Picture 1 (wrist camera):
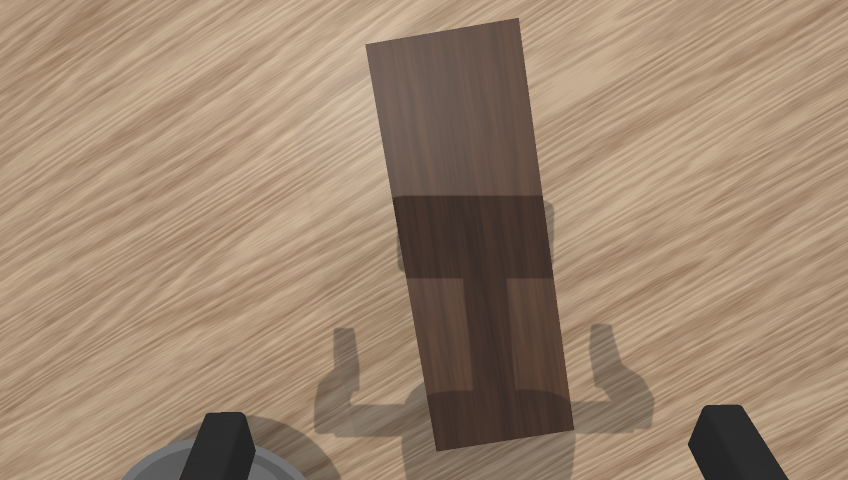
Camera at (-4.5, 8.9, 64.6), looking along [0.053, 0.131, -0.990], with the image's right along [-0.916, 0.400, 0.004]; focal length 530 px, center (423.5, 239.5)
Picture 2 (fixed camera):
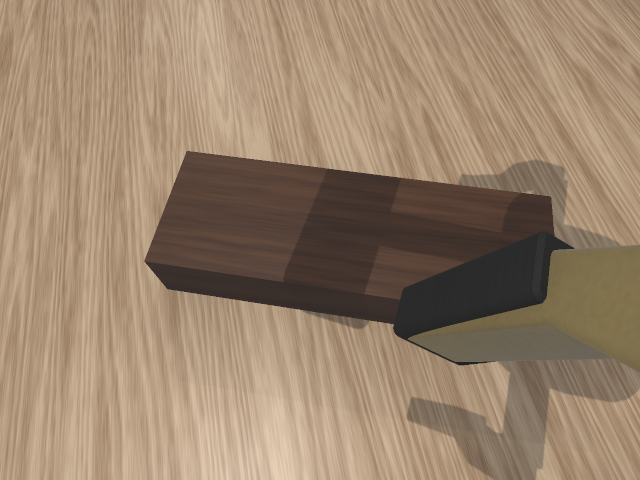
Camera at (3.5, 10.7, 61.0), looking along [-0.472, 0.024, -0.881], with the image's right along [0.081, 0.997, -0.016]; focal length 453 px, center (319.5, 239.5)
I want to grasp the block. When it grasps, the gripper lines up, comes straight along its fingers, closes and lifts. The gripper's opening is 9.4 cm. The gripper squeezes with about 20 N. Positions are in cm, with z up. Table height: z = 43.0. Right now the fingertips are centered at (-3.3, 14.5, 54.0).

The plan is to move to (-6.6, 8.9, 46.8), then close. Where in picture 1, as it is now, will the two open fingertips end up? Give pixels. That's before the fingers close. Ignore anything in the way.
(338, 140) and (621, 136)

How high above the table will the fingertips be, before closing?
3.8 cm

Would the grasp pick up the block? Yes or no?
No

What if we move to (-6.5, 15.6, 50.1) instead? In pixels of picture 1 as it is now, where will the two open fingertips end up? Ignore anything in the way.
(417, 354) and (745, 349)

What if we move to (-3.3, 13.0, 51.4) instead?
(260, 331) and (625, 326)

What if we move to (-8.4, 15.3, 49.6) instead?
(471, 315) and (792, 310)

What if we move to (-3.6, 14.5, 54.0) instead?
(265, 425) and (708, 419)

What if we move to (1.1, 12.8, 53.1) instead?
(61, 420) and (469, 414)
